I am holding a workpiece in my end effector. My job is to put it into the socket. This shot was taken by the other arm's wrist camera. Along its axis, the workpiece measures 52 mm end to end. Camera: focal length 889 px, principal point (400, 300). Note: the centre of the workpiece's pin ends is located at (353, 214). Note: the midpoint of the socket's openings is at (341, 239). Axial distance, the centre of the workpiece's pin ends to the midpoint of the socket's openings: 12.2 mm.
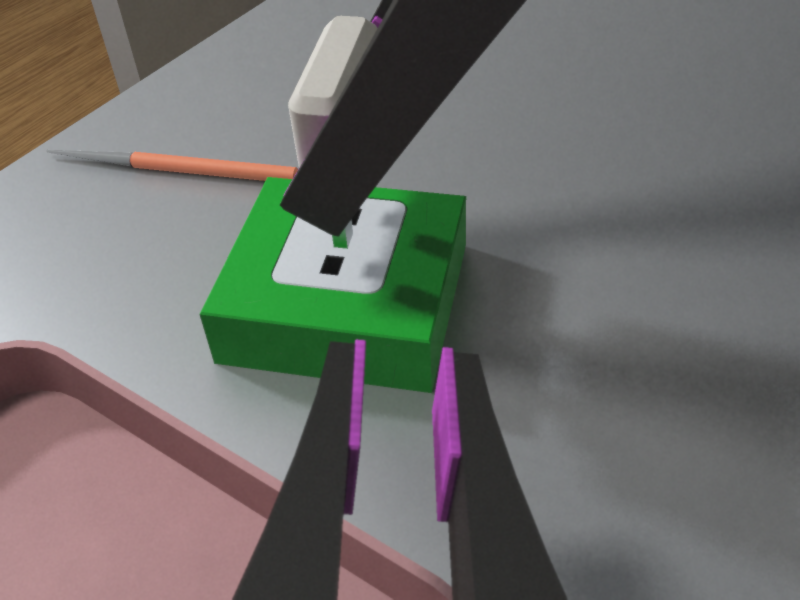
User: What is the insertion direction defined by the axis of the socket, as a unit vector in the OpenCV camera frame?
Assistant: [0.04, 0.70, 0.72]

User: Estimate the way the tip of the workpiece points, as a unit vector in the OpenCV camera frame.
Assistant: [0.05, 0.67, 0.74]

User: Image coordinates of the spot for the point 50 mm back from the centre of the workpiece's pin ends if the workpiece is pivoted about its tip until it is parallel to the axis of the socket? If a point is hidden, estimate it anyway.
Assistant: (336, 58)

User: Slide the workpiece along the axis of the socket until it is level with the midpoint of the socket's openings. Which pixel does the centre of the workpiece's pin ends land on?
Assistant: (356, 246)

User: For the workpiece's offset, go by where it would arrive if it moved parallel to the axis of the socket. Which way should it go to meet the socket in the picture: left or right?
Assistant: Left

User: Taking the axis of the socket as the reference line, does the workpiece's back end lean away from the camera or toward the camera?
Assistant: toward

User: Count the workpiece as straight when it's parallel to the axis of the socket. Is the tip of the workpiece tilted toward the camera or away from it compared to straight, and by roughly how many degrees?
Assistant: Away from the camera, 2°

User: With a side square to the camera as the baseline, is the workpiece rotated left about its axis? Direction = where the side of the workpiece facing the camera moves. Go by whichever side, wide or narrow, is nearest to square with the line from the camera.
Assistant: yes

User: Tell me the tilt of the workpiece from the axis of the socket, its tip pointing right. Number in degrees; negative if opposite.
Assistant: 1

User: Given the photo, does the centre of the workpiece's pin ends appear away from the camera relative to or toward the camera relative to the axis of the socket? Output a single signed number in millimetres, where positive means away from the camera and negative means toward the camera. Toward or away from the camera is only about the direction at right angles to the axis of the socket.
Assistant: -3.7

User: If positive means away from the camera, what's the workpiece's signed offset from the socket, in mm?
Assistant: -3.7 mm
